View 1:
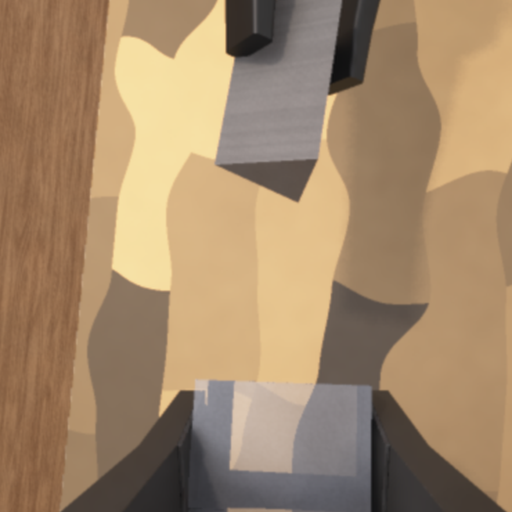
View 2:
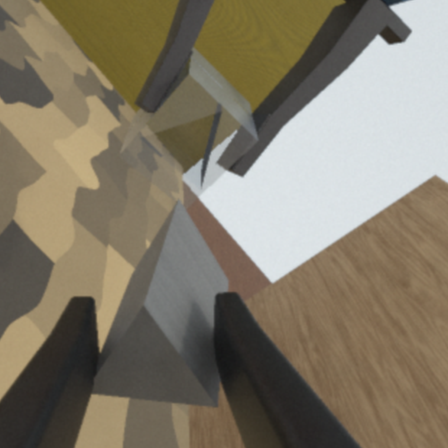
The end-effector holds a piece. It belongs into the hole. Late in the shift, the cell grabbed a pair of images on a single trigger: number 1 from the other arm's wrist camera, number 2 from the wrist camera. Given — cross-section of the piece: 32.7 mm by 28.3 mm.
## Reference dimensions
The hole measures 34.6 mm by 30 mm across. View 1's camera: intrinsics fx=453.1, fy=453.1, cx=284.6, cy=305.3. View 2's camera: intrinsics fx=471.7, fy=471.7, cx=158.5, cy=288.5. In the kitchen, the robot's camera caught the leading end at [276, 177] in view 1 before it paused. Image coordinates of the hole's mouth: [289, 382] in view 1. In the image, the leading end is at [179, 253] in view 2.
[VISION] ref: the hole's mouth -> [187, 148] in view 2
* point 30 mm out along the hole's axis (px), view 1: [293, 270]
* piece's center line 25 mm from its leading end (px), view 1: [288, 102]
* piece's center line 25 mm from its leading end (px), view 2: [167, 297]
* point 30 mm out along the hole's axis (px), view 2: [184, 180]
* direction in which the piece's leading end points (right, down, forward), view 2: [0.17, -0.56, 0.81]
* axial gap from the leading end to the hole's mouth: 61 mm
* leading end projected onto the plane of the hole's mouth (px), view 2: [185, 172]
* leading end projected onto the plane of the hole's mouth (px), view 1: [268, 382]
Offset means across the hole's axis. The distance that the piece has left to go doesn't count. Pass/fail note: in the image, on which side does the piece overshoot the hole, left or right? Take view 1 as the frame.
Left
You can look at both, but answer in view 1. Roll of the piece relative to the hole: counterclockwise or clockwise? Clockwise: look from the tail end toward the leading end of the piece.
counterclockwise
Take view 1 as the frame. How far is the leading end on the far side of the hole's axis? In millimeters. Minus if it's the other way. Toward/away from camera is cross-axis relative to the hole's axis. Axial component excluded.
9
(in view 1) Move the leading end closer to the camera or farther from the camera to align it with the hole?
closer
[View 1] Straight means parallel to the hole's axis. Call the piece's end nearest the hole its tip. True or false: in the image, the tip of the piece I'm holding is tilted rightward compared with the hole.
False
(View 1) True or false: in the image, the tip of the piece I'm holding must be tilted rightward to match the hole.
True
